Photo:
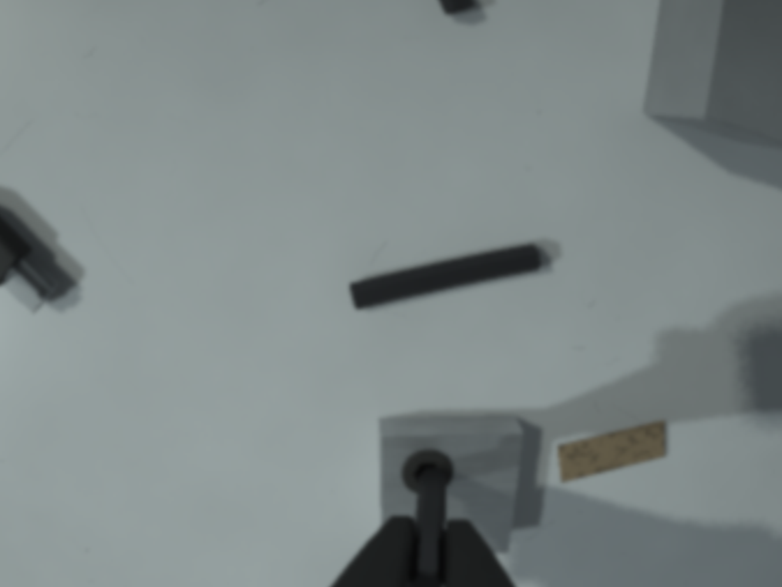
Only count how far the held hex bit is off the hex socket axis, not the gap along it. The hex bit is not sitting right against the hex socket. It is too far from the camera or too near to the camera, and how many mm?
Too far from the camera, by 1.4 mm.
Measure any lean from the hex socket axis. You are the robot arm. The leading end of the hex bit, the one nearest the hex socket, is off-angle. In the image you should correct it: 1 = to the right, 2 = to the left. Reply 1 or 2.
2
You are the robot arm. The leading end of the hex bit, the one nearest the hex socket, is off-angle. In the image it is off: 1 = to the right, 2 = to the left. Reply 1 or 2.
1
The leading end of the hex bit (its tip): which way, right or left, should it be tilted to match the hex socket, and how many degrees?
Left, 8°
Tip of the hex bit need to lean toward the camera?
Yes
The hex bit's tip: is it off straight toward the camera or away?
Away, by 6°.
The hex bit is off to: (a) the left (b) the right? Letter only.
b
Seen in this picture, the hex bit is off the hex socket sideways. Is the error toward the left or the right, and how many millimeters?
Toward the right, 1.3 mm
